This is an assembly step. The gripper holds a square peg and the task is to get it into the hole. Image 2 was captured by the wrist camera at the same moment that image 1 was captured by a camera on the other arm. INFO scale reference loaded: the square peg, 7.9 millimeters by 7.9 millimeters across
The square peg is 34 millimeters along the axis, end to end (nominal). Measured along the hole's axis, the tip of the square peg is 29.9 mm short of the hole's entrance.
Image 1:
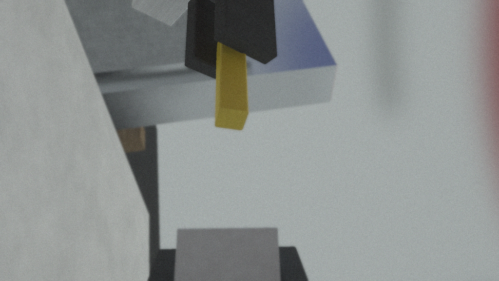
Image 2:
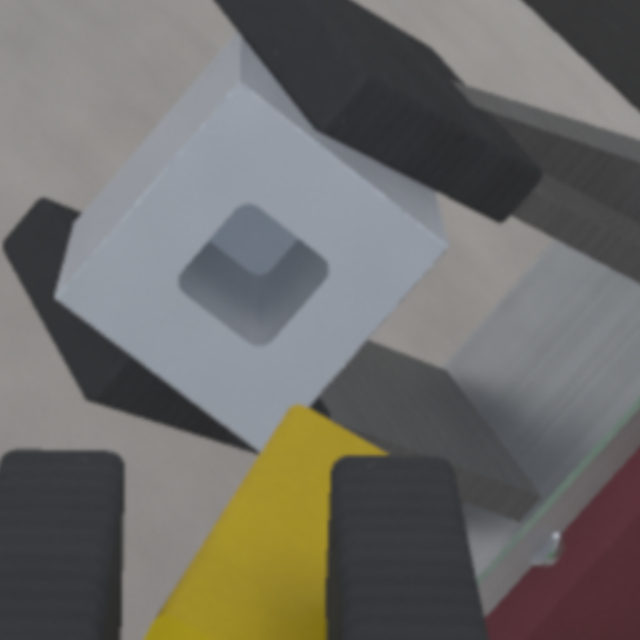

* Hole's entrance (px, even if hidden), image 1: (227, 236)
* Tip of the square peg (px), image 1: (231, 119)
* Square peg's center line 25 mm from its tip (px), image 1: (230, 58)
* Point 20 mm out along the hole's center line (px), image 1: (227, 160)
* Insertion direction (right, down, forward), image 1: [0.02, 0.91, -0.41]
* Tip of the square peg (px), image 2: (318, 485)
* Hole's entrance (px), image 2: (253, 275)
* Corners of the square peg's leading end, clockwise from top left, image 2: (293, 399), (404, 463), (344, 571), (234, 506)
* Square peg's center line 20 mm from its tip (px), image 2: (256, 607)
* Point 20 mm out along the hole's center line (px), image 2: (253, 386)
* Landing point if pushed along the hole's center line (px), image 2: (307, 301)
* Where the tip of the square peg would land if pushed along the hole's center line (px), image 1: (231, 232)
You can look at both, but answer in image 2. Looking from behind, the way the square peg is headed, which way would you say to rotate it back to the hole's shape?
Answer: Clockwise.
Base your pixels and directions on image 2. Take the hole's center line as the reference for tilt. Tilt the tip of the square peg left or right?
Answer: Left
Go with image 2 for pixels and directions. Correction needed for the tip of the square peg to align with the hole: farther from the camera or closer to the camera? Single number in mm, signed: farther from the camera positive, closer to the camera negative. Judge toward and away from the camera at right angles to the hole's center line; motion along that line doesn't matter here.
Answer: -2.2
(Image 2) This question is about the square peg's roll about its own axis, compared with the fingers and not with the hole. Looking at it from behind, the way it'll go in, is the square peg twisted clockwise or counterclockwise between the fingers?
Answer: clockwise
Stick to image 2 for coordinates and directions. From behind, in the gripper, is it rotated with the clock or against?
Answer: with
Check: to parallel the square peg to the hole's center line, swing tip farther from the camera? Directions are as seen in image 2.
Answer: No
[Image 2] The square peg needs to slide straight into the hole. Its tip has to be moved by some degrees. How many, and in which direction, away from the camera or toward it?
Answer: 9 degrees, toward the camera.
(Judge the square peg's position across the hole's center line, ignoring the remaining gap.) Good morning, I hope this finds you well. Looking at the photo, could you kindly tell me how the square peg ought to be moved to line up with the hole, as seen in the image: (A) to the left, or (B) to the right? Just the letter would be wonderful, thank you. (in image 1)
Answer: A
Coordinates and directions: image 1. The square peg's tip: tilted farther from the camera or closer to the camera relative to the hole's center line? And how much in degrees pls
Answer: Closer, 14°
